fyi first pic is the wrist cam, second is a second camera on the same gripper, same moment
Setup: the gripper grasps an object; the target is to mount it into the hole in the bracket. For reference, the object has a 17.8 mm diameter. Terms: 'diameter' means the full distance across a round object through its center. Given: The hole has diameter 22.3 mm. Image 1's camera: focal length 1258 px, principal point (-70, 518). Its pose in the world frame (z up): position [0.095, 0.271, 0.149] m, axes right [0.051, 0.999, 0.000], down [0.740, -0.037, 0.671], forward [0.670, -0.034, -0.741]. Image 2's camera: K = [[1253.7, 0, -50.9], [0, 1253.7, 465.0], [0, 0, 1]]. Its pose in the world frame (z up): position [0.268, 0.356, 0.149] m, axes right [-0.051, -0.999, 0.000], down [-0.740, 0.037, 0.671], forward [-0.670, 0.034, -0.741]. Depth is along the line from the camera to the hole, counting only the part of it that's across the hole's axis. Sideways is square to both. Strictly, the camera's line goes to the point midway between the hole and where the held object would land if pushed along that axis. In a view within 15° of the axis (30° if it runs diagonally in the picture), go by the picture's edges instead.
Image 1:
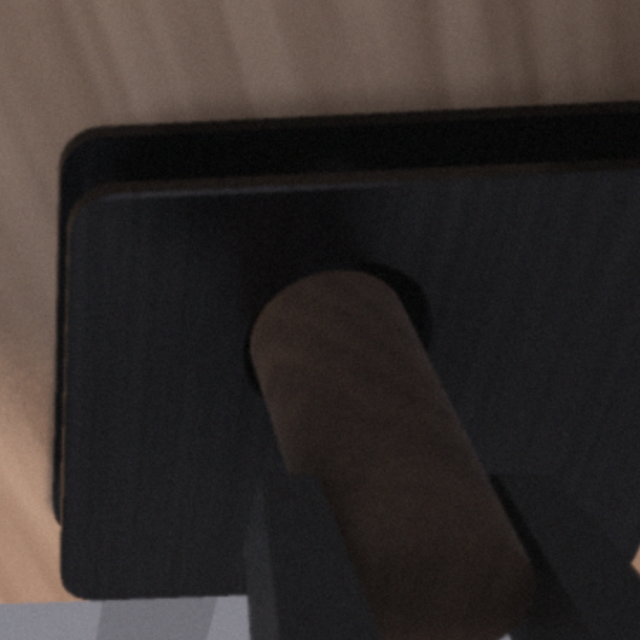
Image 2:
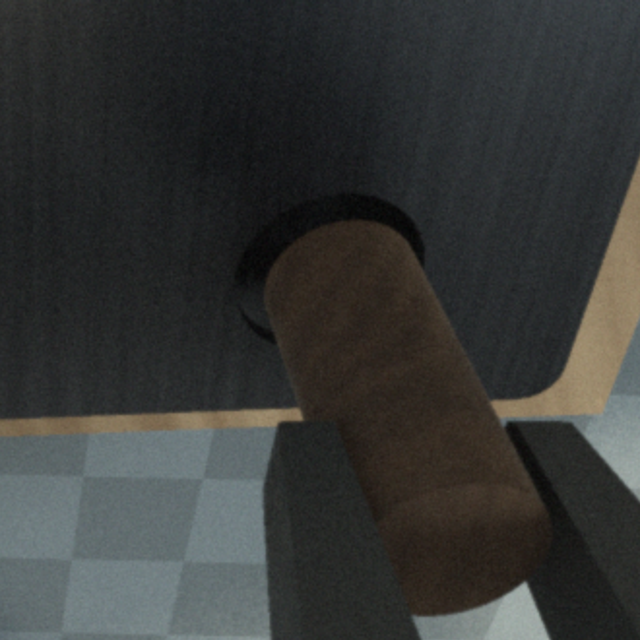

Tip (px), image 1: (326, 335)
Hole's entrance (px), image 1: (336, 343)
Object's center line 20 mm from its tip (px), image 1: (369, 441)
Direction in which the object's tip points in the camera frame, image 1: [0.01, -0.67, 0.74]
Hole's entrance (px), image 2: (328, 276)
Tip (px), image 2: (339, 285)
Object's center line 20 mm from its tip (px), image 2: (383, 390)
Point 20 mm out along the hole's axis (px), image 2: (370, 380)
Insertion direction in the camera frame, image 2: [0.00, -0.67, 0.74]
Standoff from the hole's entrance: 0.2 mm
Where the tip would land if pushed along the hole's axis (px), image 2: (339, 284)
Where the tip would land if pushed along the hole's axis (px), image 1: (326, 334)
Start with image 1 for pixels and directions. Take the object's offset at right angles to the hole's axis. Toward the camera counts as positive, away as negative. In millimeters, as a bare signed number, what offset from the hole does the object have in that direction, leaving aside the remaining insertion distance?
1.8
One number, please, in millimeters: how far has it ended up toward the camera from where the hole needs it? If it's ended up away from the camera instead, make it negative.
+1.8 mm
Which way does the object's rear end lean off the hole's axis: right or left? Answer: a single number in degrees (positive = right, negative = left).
0
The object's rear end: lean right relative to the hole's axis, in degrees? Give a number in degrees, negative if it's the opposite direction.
0
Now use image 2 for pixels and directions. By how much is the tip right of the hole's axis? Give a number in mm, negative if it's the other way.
0.8
